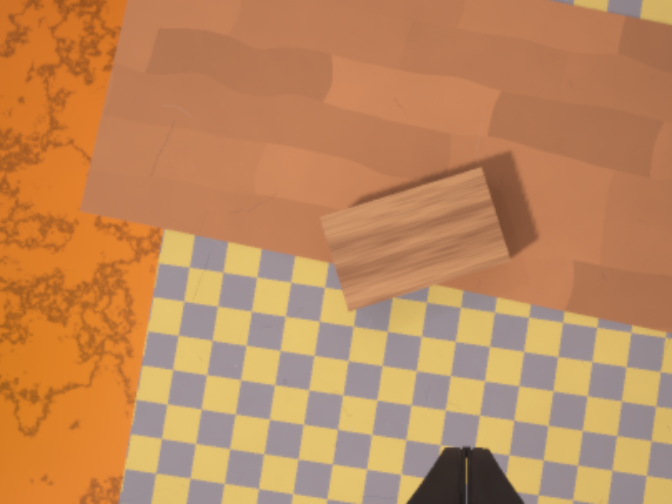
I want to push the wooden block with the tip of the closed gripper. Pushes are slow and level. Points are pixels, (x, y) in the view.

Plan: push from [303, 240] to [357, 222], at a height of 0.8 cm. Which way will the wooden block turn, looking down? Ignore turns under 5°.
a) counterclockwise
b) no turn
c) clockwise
c
